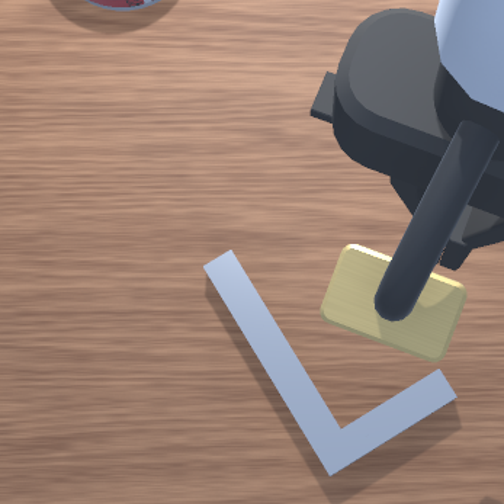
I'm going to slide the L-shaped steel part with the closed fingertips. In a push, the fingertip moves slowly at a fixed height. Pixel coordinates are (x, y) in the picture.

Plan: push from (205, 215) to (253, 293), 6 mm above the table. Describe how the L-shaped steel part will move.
It slides along with almost no turn.
